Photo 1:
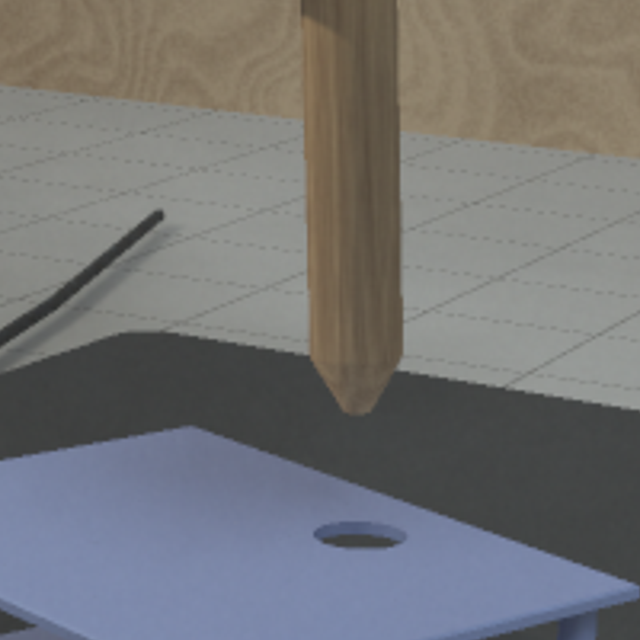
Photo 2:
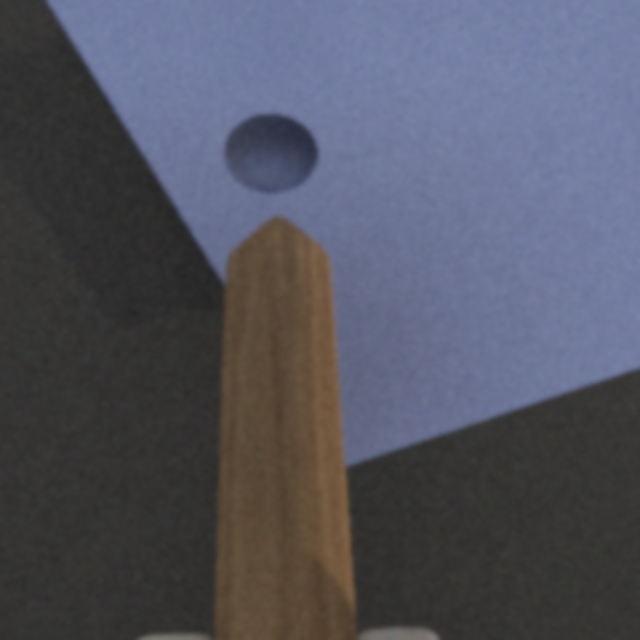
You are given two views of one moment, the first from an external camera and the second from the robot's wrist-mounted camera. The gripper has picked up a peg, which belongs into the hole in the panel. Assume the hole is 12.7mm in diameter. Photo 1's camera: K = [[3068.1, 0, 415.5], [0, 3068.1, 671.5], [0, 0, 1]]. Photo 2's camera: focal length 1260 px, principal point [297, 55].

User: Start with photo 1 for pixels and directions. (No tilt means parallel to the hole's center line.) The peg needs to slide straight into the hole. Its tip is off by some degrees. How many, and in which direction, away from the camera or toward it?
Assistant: 5 degrees, toward the camera.
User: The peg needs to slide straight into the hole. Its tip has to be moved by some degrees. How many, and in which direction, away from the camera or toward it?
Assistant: 5 degrees, away from the camera.
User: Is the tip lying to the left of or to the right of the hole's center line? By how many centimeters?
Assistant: Left, 0.09 cm
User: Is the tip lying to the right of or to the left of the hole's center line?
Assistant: Left
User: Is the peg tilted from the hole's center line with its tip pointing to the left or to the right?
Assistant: Right
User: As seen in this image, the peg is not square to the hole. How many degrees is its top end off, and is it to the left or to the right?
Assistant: 3 degrees, to the left
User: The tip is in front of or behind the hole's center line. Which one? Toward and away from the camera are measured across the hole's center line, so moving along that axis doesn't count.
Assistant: In front
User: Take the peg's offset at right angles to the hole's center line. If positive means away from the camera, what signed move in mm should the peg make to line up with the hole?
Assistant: +1.1 mm
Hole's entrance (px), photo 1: [360, 535]
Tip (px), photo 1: [357, 411]
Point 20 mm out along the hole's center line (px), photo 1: [365, 390]
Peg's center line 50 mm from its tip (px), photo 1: [349, 25]
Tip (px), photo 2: [277, 227]
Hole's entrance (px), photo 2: [271, 154]
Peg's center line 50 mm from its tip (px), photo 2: [285, 608]
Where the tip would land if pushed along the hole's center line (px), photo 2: [280, 149]
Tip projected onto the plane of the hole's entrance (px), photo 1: [353, 537]
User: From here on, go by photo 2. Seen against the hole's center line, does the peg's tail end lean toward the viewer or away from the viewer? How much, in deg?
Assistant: Away, 6°
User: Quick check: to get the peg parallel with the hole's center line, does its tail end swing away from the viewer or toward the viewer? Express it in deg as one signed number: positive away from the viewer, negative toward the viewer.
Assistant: -6
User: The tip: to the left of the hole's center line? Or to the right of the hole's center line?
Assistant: Right
